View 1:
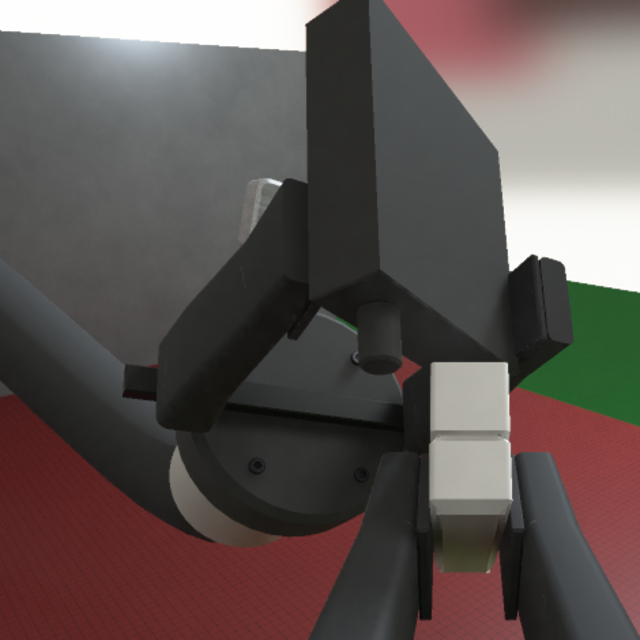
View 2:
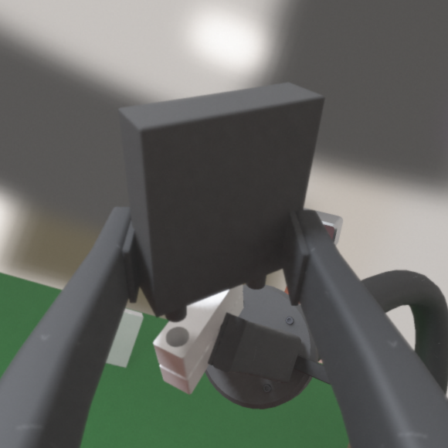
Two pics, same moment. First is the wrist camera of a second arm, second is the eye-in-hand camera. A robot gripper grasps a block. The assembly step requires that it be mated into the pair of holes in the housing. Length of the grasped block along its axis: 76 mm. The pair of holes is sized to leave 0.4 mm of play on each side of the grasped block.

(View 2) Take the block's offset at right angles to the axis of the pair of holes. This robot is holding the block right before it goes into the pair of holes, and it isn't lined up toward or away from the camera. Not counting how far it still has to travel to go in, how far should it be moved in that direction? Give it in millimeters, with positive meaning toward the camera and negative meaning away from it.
-3.3 mm

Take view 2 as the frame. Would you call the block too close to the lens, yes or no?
Yes

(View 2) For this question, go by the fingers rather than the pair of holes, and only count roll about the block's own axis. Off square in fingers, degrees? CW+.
-29°

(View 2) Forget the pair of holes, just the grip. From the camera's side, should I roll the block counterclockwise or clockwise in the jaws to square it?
clockwise

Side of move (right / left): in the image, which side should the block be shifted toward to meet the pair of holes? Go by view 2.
Left

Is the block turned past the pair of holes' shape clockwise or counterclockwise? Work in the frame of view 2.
clockwise

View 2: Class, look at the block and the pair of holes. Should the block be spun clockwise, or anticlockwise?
anticlockwise

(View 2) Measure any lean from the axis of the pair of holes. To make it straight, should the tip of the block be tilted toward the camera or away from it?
The tip should be tilted 2° away from the camera.

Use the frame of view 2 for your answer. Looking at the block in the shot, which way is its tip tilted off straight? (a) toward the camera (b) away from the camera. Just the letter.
a

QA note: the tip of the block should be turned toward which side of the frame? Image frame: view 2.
Right

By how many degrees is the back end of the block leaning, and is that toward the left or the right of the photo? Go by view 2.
6°, toward the right.
